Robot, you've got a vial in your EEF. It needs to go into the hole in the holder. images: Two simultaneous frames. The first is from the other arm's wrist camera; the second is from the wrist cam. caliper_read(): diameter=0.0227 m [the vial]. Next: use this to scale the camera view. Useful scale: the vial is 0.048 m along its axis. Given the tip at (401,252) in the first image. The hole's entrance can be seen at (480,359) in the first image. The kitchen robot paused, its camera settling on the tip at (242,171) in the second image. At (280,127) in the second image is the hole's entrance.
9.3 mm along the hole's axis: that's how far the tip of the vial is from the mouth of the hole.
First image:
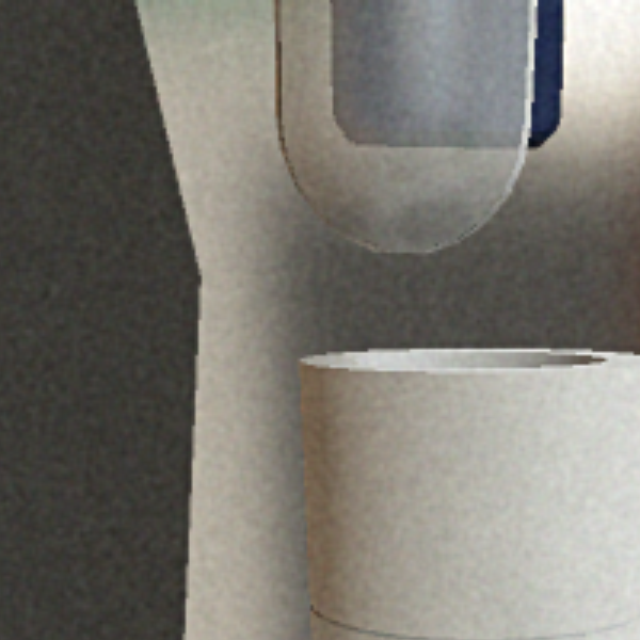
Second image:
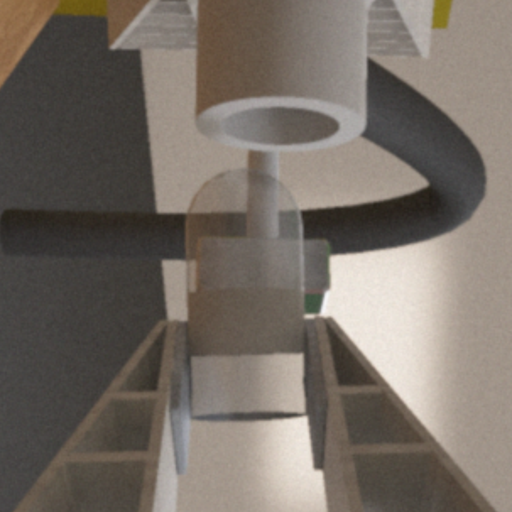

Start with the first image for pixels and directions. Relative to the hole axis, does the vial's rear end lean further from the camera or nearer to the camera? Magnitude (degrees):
0°
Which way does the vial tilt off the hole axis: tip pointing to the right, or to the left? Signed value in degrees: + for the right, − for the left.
-2
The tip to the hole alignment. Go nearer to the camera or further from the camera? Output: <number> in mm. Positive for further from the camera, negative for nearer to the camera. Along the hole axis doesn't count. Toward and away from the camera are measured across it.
-2
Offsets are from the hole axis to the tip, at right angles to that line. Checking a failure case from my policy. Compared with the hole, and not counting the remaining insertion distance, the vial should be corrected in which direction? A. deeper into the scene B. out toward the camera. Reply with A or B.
B
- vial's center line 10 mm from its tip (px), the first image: (403,133)
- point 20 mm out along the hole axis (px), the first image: (480,122)
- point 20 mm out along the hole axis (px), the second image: (278,228)
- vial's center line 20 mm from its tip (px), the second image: (245,273)
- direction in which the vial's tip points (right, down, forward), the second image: [-0.03, -1.00, 0.01]
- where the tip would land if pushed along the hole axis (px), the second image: (243,123)
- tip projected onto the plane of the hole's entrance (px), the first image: (403,357)
